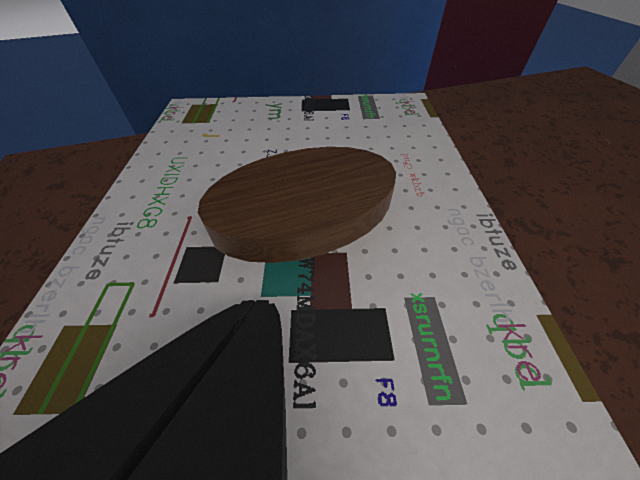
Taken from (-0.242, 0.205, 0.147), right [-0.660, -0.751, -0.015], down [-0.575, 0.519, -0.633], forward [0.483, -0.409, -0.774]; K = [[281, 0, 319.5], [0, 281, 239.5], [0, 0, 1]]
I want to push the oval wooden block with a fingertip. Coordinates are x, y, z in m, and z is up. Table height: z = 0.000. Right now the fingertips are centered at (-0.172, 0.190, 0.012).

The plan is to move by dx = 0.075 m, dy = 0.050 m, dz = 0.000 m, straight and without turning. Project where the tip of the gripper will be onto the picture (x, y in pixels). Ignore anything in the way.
(110, 275)

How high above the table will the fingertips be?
0.012 m

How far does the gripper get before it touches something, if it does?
All the way
